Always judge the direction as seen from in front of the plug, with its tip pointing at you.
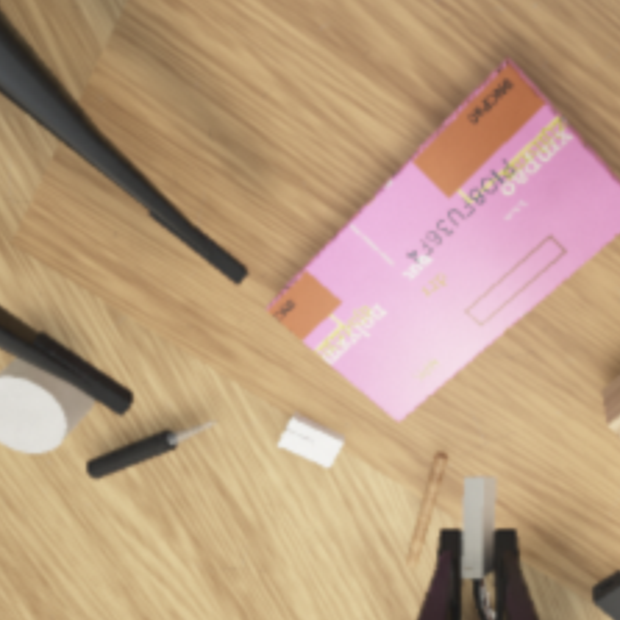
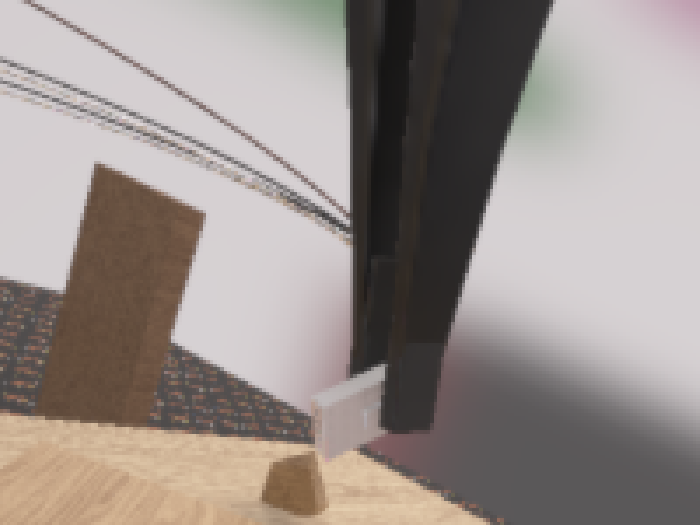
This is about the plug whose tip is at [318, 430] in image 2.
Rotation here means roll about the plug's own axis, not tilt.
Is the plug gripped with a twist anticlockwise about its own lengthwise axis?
no
